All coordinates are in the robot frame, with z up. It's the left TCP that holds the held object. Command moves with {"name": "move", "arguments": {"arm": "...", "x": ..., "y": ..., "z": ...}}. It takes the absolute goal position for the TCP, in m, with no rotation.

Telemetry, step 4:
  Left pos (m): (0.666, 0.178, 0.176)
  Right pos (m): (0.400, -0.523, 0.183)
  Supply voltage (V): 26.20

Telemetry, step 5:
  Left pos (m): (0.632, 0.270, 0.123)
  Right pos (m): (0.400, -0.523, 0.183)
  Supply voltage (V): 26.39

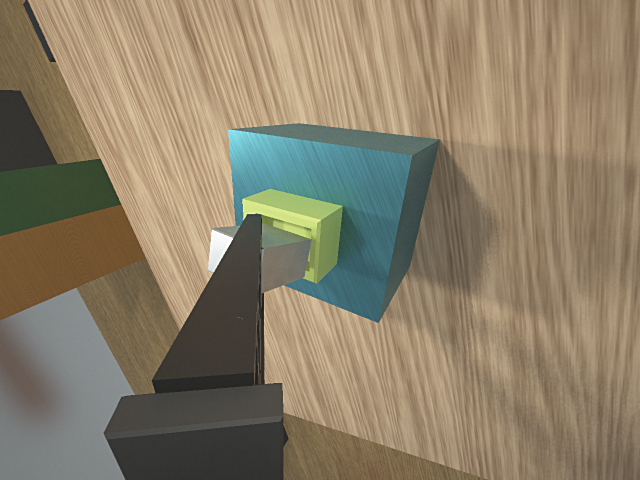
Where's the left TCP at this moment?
(0.632, 0.270, 0.123)
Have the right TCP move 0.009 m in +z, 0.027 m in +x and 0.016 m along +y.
{"name": "move", "arguments": {"arm": "right", "x": 0.427, "y": -0.507, "z": 0.192}}
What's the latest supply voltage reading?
26.39 V
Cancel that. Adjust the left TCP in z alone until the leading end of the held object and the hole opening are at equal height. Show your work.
Now at (0.632, 0.270, 0.123)
Move by (0.000, 0.000, -0.008)
x: 0.632 + 0.000 = 0.632
y: 0.270 + 0.000 = 0.270
z: 0.123 - 0.008 = 0.115
So: {"name": "move", "arguments": {"arm": "left", "x": 0.632, "y": 0.270, "z": 0.115}}
